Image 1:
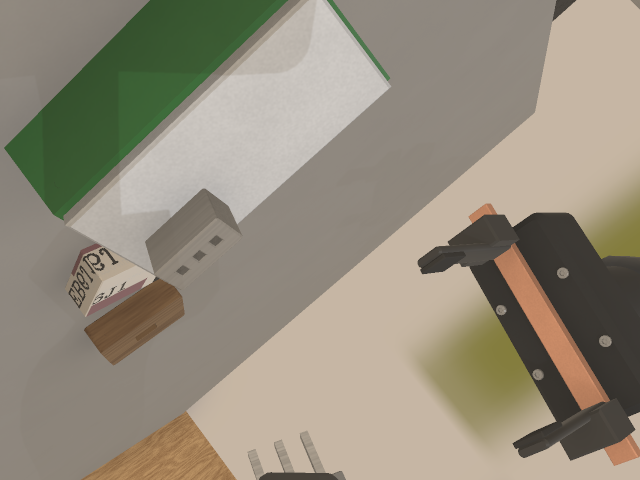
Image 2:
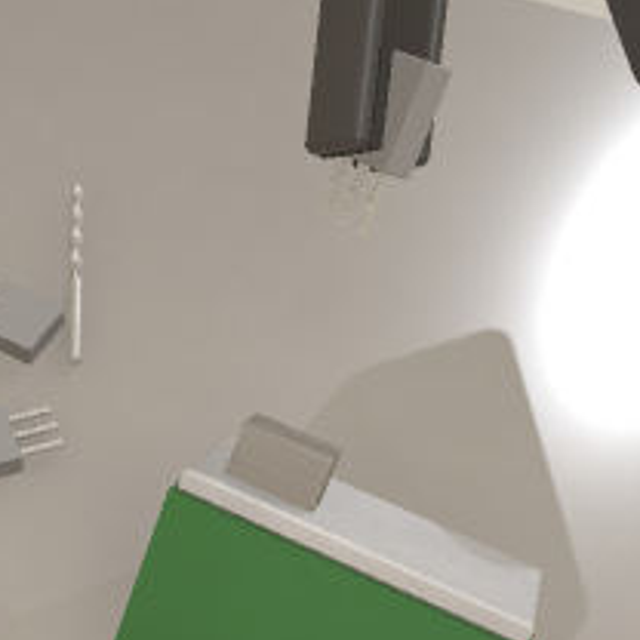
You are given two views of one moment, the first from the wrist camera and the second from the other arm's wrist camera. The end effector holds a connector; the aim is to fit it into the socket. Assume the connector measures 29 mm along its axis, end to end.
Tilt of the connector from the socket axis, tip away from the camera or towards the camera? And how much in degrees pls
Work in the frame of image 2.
0°
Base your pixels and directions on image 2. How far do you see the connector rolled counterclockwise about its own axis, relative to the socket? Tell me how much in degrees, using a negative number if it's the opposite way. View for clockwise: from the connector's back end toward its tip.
-36
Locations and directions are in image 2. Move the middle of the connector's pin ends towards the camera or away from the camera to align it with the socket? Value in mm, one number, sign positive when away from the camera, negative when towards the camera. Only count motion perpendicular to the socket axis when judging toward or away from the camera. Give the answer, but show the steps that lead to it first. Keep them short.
Image 2: tip at (341, 223), socket at (293, 435)
Image 1: tip at (278, 443), socket at (199, 256)
Let g be the gap along the axis, d the offset away from image 2's camera, and s the offset to the right in image 2
s ≈ -6.1 mm
In image 2 it looks 37.3 mm out along the axis: 0.95 g + 0.3 d = 37.3
In image 1 it looks 37.5 mm out along the axis: 0.68 g - 0.58 d - 0.44 s = 37.5
Solving: g = 42.5 mm, d = -10.2 mm
So: 10.2
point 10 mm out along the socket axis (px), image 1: (211, 287)
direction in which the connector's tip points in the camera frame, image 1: [-0.38, -0.62, 0.69]
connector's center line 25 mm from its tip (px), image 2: (398, 76)
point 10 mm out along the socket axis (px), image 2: (312, 389)
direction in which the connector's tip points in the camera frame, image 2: [-0.31, 0.86, 0.41]
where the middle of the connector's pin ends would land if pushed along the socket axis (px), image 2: (258, 439)
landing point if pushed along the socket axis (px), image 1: (218, 289)
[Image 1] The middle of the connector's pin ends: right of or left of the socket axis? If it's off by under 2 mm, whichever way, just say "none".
none
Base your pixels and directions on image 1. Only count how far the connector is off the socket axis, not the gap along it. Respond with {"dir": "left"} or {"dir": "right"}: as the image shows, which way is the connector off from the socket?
{"dir": "right"}
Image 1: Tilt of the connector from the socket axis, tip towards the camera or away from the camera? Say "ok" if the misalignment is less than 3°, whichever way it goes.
ok
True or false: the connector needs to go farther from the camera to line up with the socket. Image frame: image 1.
False
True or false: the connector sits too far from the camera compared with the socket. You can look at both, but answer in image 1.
True
